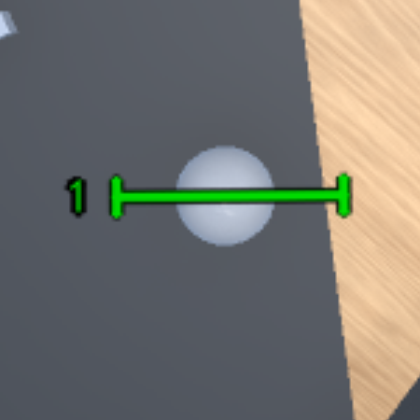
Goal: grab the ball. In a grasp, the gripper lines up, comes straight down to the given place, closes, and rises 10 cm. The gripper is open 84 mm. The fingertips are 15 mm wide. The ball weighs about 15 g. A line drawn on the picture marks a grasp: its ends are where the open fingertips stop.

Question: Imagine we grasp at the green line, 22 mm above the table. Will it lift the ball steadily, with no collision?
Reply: Yes
